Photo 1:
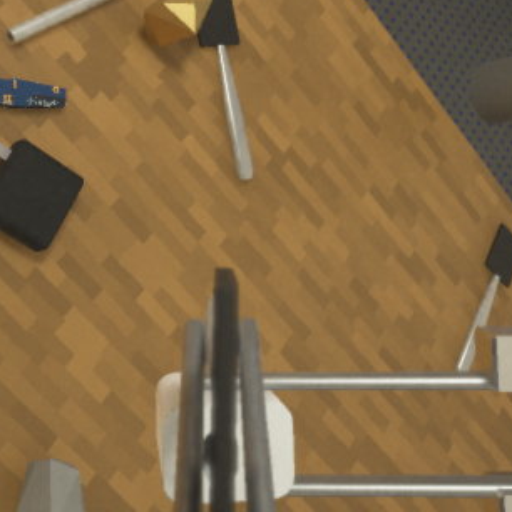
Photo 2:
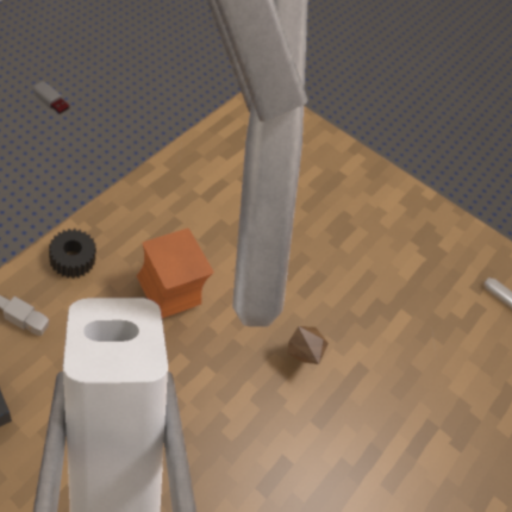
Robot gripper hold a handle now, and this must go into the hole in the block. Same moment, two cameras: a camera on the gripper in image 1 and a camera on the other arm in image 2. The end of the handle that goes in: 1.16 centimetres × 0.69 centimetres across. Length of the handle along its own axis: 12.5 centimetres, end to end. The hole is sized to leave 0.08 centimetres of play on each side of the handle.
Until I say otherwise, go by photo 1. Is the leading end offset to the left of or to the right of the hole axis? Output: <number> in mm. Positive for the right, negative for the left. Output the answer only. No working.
-0.3

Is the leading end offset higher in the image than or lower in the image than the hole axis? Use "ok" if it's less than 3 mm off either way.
Higher

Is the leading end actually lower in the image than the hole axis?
No

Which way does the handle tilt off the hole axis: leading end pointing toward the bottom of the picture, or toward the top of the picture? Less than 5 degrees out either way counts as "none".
none

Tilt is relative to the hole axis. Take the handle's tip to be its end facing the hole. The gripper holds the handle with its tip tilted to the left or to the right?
The tip is tilted to the right.

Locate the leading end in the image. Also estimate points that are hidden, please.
(220, 314)

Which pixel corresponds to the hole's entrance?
(220, 456)

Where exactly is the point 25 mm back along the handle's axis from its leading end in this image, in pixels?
(220, 326)

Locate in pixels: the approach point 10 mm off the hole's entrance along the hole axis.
(225, 468)

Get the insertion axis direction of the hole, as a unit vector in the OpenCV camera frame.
[-0.12, 0.13, 0.98]

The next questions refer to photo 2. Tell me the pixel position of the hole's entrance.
(111, 330)

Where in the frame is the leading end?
(256, 322)

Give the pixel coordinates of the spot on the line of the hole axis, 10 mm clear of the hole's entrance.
(111, 294)

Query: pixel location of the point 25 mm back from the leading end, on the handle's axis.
(265, 222)

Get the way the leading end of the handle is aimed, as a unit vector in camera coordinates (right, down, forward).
[0.00, 0.93, 0.36]

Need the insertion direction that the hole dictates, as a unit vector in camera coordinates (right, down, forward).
[0.00, 0.89, 0.46]

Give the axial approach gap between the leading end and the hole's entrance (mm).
2.4

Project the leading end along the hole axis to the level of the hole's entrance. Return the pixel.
(254, 330)

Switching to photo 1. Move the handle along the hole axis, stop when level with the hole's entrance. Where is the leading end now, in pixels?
(219, 313)
